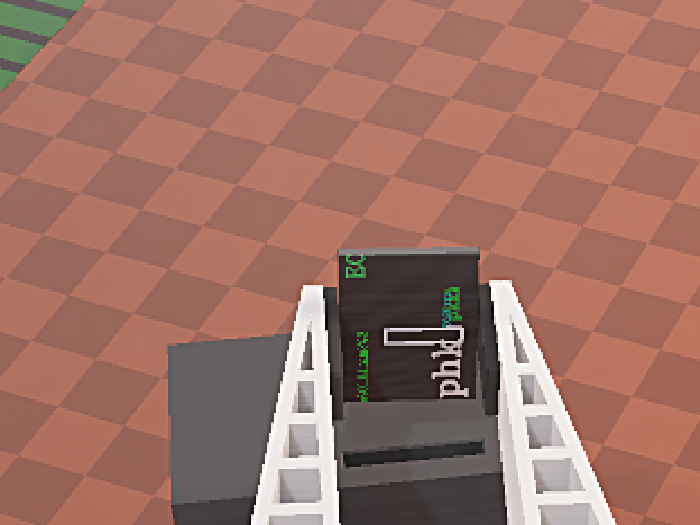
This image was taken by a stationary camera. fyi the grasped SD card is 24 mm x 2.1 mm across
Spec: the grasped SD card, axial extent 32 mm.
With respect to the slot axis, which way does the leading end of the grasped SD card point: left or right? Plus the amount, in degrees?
5.0° left
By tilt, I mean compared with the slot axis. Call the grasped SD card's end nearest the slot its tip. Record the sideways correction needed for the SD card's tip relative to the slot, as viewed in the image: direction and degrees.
Right, 5.0°
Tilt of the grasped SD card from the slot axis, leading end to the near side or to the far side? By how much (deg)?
4.3° to the near side
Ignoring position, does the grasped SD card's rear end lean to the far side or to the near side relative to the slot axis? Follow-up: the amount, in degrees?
4.3° to the far side
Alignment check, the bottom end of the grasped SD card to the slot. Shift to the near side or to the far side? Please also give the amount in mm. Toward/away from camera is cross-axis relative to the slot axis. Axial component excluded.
0.5 mm to the near side
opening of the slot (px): (413, 452)
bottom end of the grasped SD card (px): (407, 397)
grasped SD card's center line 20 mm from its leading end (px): (408, 307)
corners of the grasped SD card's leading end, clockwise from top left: (339, 395), (474, 392), (475, 399), (340, 403)
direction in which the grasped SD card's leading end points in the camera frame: [-0.09, 0.74, 0.67]
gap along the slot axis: 13.3 mm
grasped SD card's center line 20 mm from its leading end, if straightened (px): (399, 313)
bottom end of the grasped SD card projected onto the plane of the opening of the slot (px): (413, 450)
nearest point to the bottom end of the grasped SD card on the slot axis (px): (407, 399)
